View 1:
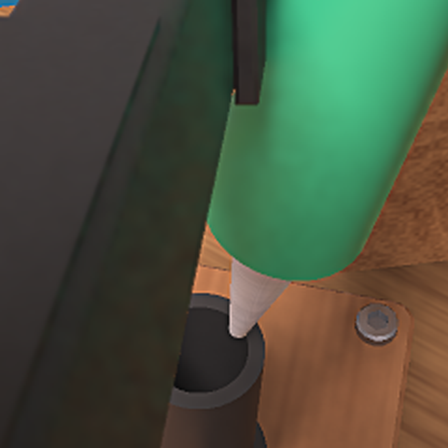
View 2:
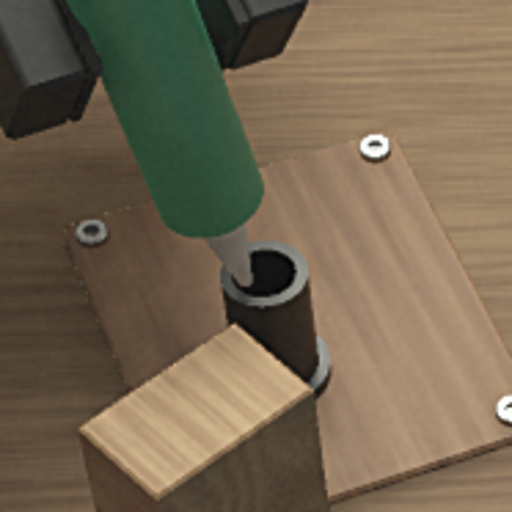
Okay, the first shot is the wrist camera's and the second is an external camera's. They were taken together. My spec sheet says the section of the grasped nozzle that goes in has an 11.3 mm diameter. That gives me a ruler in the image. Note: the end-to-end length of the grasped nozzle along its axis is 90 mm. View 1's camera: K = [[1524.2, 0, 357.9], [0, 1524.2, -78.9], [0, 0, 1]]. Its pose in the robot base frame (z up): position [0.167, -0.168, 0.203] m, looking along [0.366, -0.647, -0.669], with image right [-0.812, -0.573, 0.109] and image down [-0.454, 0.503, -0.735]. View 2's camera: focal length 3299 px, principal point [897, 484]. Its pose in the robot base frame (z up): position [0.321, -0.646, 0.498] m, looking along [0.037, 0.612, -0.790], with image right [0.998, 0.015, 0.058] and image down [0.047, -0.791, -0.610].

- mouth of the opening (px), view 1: [199, 349]
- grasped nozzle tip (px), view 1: [238, 329]
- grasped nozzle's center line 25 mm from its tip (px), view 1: [286, 208]
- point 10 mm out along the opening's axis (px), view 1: [202, 301]
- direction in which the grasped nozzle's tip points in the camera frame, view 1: [-0.26, 0.71, 0.66]
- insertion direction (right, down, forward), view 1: [-0.11, 0.74, 0.67]
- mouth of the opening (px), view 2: [264, 273]
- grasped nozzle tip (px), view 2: [245, 281]
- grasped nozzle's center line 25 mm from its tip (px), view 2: [211, 196]
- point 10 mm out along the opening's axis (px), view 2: [258, 236]
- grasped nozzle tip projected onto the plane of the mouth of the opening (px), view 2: [246, 289]
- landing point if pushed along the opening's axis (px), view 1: [237, 338]
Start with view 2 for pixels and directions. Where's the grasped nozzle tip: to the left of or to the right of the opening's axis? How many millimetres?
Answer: 3.5 mm left
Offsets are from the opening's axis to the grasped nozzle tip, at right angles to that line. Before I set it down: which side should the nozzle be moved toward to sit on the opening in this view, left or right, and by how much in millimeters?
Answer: Right, 3.5 millimeters
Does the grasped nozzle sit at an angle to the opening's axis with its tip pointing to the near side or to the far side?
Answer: far side
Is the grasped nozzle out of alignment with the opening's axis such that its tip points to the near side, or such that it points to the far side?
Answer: far side
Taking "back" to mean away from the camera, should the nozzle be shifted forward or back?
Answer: back
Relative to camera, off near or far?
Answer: Near
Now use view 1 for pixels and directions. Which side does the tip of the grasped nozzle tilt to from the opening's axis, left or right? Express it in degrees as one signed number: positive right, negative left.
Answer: -9
